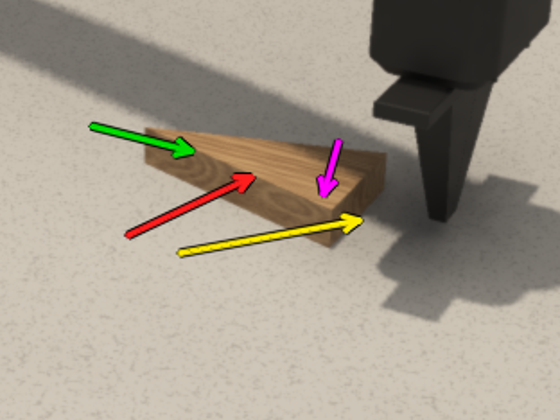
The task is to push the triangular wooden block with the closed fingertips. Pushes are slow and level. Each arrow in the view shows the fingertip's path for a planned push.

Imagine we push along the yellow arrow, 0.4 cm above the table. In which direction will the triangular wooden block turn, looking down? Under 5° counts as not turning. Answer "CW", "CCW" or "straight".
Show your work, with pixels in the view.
The push goes from (180, 253) to (358, 220).
In the view, it goes mostly right.
The center of mass is at (284, 180). Projected to the push's height, it's at (284, 189).
The push's line passes below the center of mass.
Pushing right, below the center of mass, turns it counterclockwise.
Answer: CCW
